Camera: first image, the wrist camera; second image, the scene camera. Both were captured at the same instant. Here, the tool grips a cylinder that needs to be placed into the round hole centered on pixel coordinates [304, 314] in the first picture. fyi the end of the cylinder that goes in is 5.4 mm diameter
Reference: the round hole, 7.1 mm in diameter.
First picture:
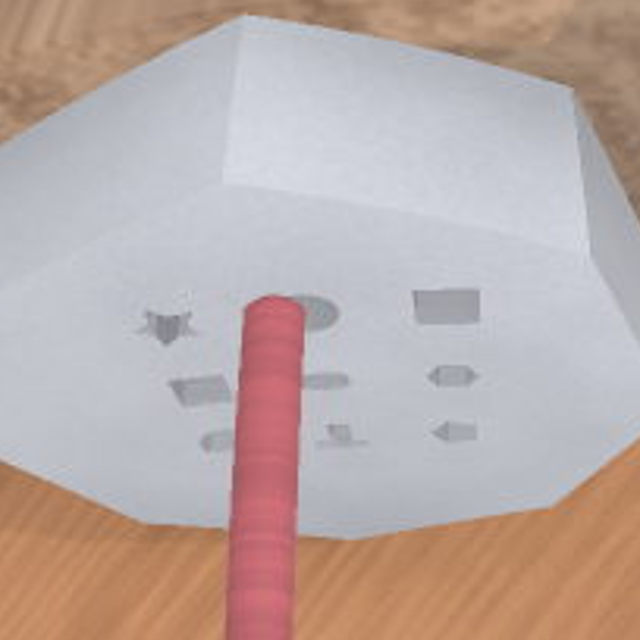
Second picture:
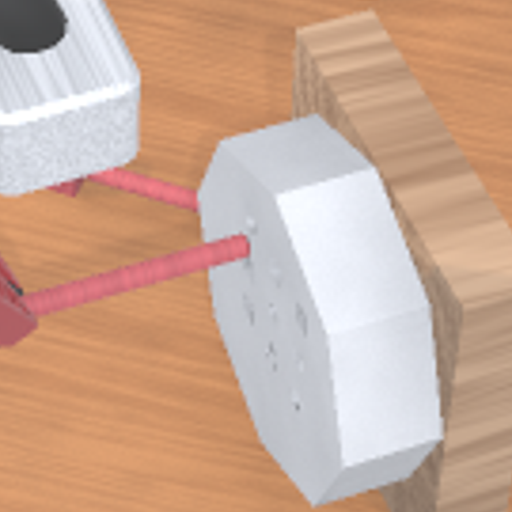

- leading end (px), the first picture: (274, 307)
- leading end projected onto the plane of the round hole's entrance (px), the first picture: (279, 246)
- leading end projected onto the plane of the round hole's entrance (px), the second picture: (277, 235)
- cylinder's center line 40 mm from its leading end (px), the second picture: (75, 293)
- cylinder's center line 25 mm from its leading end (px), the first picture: (261, 563)
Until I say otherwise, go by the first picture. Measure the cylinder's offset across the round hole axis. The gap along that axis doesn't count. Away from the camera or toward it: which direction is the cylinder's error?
Toward the camera.
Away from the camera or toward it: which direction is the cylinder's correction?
Away from the camera.
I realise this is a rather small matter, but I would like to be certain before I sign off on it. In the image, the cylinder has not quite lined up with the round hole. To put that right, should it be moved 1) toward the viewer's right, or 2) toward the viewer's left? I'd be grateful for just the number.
1
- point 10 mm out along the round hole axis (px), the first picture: (300, 396)
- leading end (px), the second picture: (247, 244)
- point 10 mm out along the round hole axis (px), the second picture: (234, 284)
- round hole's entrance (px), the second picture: (276, 272)
